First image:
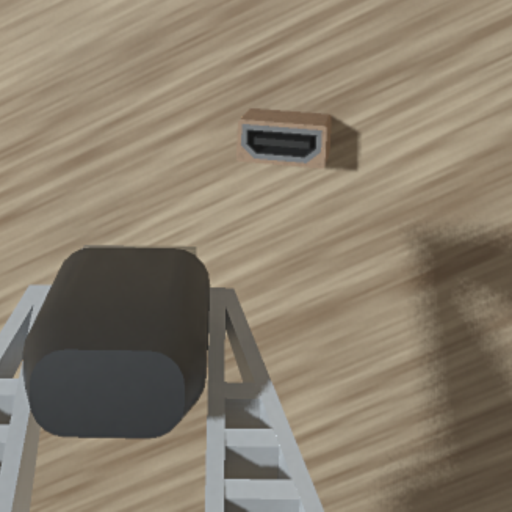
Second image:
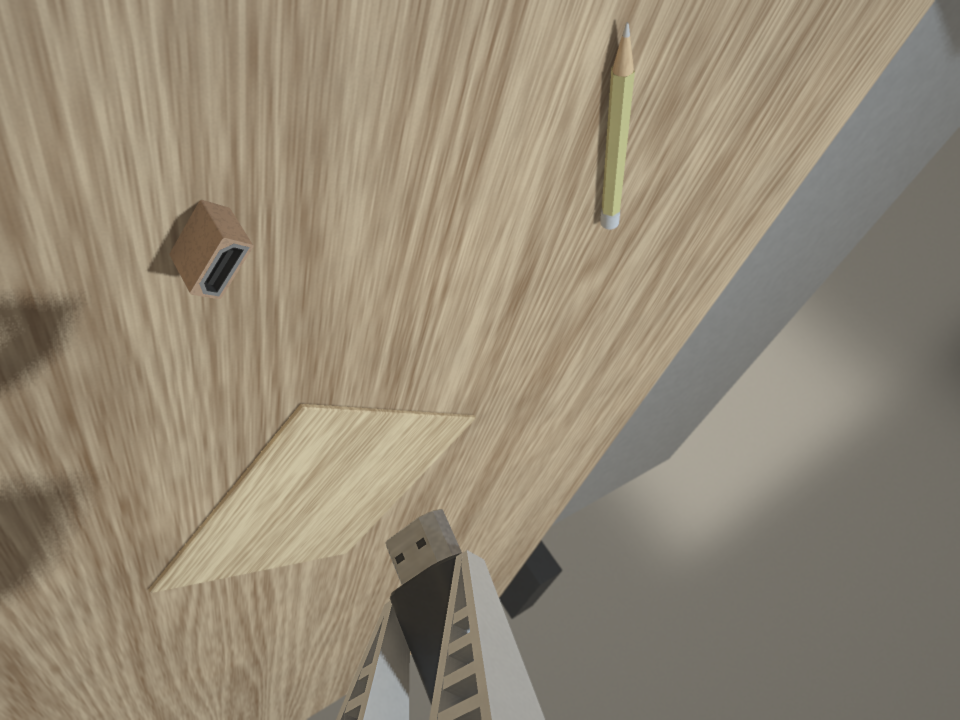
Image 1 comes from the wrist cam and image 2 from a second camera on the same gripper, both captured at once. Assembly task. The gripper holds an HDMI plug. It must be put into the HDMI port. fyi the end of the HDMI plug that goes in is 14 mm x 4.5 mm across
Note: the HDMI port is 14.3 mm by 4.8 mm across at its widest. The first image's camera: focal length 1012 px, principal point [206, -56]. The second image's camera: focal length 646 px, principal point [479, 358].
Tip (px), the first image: [140, 262]
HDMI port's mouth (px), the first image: [281, 143]
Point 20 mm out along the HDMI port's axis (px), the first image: [268, 164]
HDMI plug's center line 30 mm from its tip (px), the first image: [113, 370]
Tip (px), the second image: [409, 527]
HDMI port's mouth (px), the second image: [221, 269]
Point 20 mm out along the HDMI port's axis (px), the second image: [254, 325]
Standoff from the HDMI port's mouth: 82.7 mm
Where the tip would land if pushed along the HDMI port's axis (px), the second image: [238, 244]
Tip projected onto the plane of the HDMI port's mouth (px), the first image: [241, 139]
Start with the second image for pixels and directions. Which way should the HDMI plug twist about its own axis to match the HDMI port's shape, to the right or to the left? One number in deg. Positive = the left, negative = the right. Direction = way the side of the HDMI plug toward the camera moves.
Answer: -2
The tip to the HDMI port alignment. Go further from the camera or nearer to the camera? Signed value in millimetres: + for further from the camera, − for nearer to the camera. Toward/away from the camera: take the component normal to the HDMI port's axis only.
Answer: 5.0
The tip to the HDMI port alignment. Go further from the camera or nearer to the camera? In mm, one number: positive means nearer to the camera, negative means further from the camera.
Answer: -5.0
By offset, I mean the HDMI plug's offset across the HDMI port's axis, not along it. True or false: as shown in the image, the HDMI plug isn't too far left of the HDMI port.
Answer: True
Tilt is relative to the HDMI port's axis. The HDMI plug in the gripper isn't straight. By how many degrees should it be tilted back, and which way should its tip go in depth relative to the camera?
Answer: 5°, tip away from the camera
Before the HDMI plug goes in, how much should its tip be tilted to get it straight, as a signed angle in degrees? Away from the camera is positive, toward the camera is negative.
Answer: +5°
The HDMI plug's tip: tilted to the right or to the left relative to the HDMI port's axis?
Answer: Right
